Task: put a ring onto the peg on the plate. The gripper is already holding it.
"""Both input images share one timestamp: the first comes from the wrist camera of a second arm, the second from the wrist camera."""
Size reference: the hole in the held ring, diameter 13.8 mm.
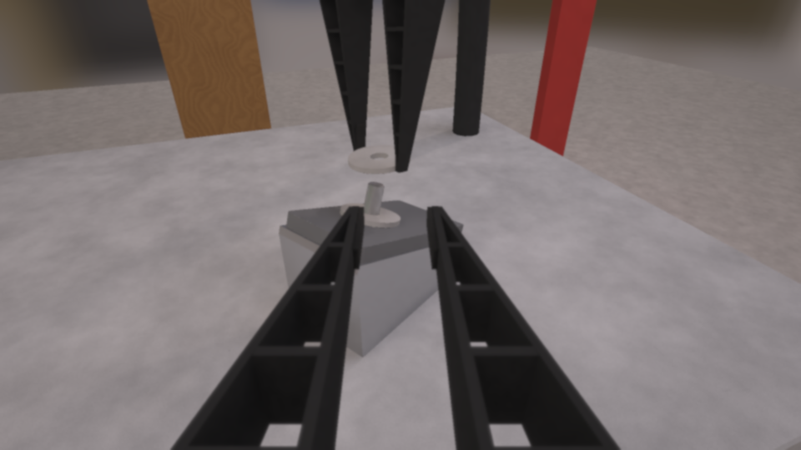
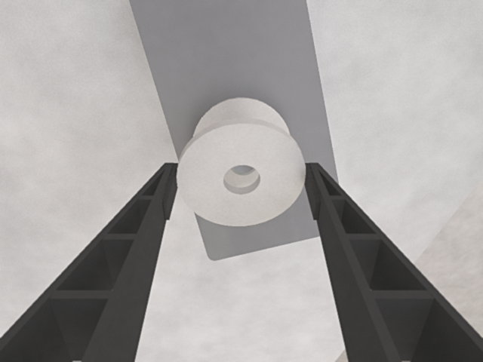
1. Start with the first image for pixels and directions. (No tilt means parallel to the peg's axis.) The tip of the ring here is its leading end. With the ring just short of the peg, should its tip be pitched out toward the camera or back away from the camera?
Out toward the camera
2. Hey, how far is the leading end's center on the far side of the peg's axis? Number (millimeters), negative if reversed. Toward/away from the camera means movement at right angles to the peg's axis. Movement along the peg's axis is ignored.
1.1
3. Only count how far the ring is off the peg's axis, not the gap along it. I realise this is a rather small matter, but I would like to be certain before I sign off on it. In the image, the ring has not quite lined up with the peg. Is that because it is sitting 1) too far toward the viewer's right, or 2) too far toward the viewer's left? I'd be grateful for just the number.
2
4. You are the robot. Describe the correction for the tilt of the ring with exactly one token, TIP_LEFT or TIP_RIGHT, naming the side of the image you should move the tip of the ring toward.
TIP_LEFT
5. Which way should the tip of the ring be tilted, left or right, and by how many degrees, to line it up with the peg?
Left, 14.1 degrees
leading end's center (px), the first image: (379, 161)
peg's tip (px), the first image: (376, 183)
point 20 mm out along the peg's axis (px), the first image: (381, 157)
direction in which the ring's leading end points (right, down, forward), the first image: [0.05, 0.86, 0.52]
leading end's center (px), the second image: (241, 173)
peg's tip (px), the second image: (243, 161)
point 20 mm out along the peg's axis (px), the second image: (245, 175)
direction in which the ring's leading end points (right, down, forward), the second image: [-0.07, -0.61, 0.79]
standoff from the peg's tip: 17.0 mm
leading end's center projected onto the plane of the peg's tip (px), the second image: (239, 161)
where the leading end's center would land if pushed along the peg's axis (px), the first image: (375, 182)
